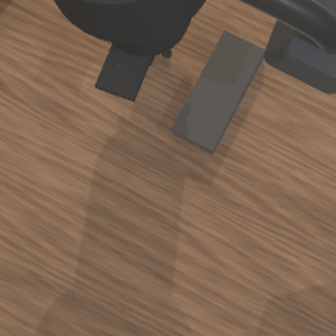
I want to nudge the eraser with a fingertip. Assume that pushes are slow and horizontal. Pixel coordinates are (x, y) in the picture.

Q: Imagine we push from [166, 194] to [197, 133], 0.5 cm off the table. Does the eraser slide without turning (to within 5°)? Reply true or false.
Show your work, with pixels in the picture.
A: In the picture, it goes mostly up.
The center of mass is at [218, 92].
The push's line passes through the center of mass.
Pushing up, through the center of mass, slides it with almost no turn.
Answer: true
